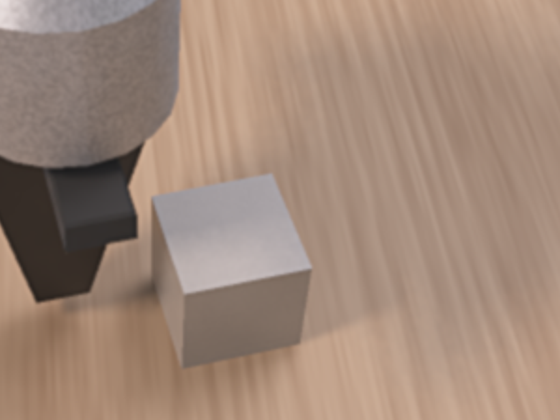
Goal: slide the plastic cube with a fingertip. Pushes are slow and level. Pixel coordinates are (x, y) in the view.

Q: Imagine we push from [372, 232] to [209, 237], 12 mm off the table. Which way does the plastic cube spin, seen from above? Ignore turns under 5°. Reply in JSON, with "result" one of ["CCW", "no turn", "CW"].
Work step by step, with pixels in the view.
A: In the view, it goes mostly left.
The center of mass is at [226, 271].
The push's line passes above the center of mass.
Pushing left, above the center of mass, turns it counterclockwise.
Answer: {"result": "CCW"}
